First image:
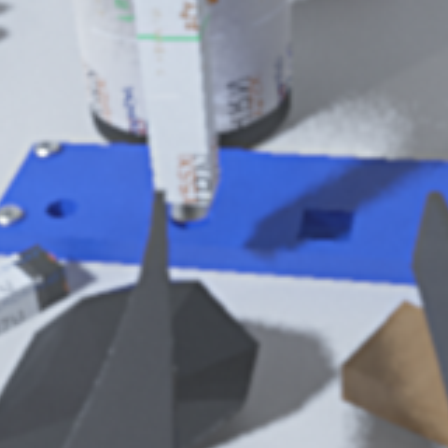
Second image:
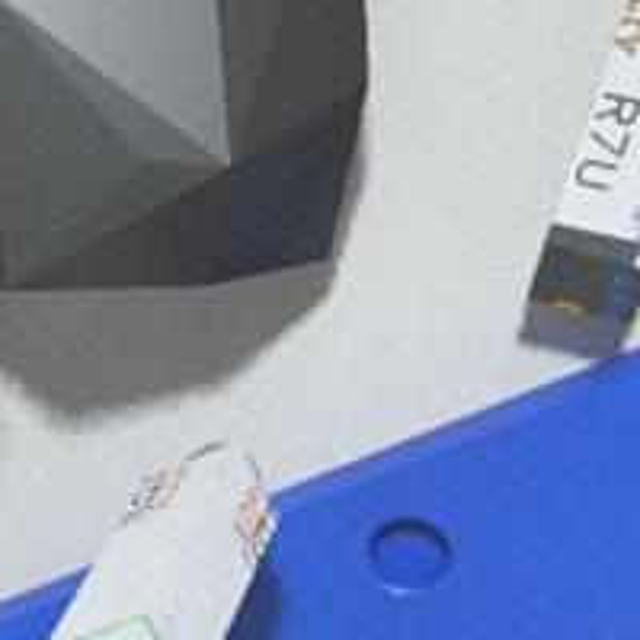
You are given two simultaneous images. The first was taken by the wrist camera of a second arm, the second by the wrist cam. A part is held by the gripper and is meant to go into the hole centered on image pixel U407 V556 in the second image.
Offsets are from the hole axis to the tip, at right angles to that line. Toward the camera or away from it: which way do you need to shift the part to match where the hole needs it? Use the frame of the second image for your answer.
Away
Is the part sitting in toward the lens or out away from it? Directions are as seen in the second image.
in
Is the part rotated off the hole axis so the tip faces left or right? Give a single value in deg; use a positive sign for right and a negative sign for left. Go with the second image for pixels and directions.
0
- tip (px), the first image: [190, 209]
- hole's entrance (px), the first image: [190, 216]
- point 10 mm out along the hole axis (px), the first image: [187, 182]
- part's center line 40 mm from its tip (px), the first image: [174, 36]
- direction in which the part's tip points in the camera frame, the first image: [0.07, 0.76, 0.65]
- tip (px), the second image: [222, 477]
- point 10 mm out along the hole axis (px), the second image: [394, 597]
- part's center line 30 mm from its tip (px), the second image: [151, 612]
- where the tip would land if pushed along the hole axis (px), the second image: [263, 399]
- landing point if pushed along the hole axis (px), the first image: [197, 284]
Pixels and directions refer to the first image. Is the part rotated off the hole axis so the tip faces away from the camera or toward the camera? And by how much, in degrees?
0 deg
